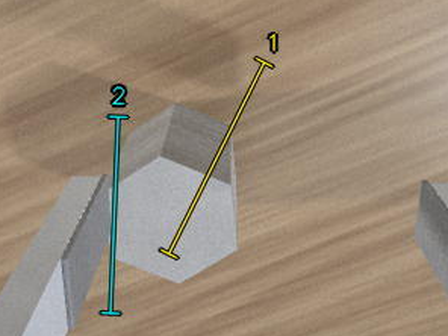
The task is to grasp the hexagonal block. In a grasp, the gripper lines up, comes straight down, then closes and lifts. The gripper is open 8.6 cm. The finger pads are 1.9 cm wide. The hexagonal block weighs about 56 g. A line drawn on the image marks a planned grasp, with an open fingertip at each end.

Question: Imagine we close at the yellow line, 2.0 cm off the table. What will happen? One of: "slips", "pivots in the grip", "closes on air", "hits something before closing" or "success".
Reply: success
